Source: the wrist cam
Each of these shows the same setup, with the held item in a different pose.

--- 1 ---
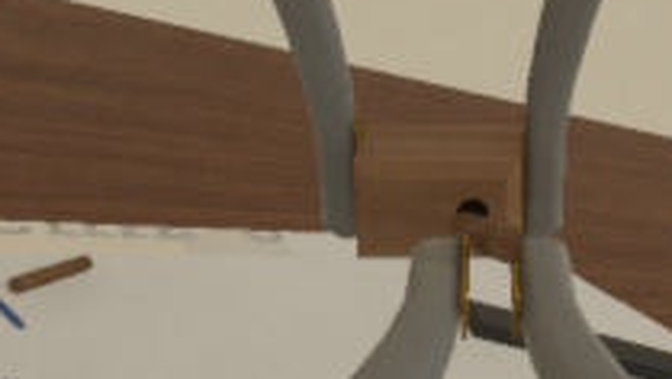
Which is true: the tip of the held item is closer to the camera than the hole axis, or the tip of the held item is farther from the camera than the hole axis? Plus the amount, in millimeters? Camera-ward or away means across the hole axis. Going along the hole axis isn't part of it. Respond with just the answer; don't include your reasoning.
0 mm
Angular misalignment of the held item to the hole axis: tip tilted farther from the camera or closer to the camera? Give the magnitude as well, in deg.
farther, 18°
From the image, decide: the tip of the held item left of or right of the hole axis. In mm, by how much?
left, 1 mm
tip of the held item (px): (463,228)
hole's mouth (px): (472,214)
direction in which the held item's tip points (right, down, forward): [-0.19, -0.02, 0.98]

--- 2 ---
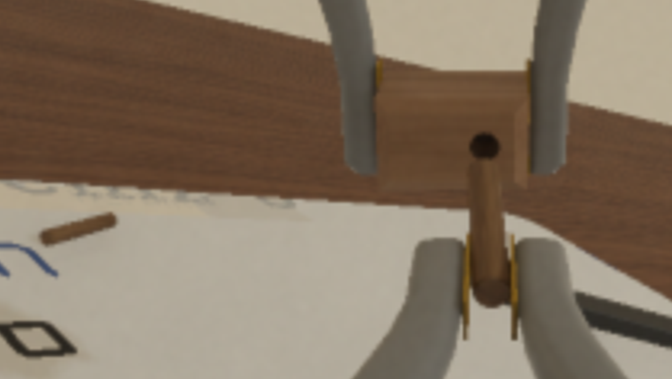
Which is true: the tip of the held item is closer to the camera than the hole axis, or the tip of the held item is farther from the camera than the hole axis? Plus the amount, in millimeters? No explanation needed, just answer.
closer, 3 mm
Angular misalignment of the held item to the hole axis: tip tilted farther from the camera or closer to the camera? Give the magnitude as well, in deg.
closer, 11°
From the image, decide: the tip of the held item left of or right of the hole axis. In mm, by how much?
0 mm
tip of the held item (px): (483,171)
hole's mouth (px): (484,147)
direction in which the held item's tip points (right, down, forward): [-0.04, -0.50, 0.87]

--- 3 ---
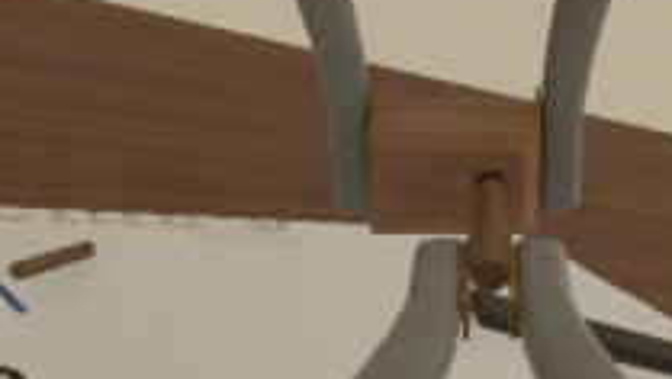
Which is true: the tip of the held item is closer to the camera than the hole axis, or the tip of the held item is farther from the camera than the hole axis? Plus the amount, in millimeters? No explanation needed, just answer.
0 mm
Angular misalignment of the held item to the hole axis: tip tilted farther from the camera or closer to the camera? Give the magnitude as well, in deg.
0°
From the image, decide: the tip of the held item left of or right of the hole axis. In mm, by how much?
0 mm
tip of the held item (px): (489,192)
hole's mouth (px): (489,187)
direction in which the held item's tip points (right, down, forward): [0.01, -0.32, 0.95]

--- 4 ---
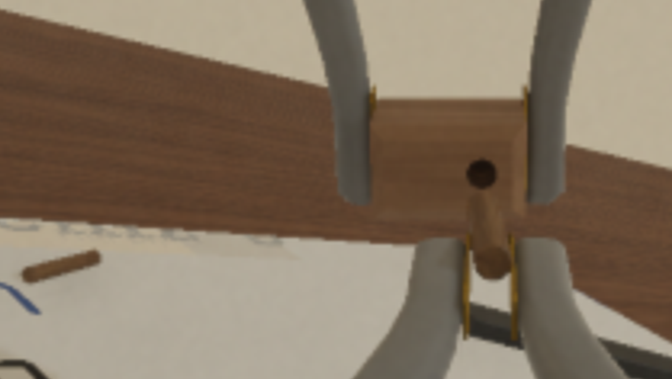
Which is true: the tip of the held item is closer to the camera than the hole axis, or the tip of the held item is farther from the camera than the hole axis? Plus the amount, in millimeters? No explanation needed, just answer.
0 mm
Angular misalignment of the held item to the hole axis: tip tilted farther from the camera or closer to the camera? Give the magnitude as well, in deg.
farther, 5°
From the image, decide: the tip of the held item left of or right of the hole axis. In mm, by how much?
0 mm
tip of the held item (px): (482,206)
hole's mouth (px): (481,174)
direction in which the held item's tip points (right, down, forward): [-0.04, -0.20, 0.98]

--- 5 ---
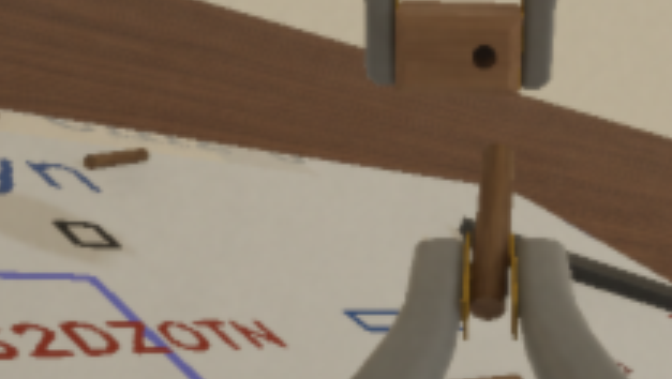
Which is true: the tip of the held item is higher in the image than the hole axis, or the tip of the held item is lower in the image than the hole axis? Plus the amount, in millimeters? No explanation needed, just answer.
lower, 2 mm
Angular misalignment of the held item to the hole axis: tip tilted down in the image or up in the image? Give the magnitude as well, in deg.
up, 22°
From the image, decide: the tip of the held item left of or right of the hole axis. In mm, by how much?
right, 2 mm
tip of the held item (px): (498,155)
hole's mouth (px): (484,57)
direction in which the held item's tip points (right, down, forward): [0.06, -0.64, 0.77]

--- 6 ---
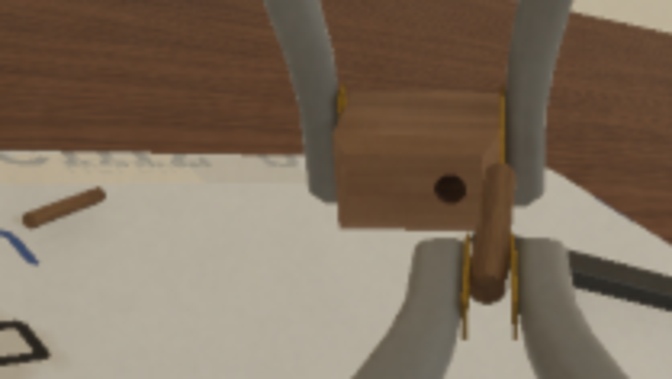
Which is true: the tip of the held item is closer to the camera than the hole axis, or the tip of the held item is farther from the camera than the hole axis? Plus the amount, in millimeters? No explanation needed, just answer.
closer, 7 mm
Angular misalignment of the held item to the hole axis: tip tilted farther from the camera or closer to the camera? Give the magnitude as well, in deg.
closer, 3°
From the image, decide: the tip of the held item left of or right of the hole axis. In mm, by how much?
right, 7 mm
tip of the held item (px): (500,176)
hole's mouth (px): (450,189)
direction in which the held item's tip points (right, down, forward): [0.07, -0.46, 0.89]
